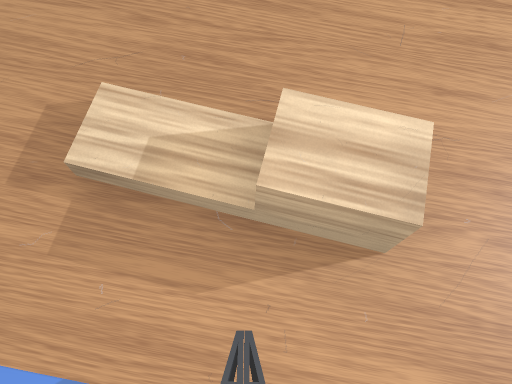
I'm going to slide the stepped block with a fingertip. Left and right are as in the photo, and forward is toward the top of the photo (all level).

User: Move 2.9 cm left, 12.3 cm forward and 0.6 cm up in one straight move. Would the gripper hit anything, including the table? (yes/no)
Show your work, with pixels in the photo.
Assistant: Path of the gripper's tip: (244, 338) to (180, 41)
Height above the table: 2.9 cm to 3.5 cm
Nothing is in the way.
Answer: no

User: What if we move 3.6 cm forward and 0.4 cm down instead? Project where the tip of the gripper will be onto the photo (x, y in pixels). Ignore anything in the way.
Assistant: (245, 240)

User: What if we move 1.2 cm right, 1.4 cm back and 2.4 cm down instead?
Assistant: (275, 378)

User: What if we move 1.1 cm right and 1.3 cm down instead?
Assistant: (272, 339)
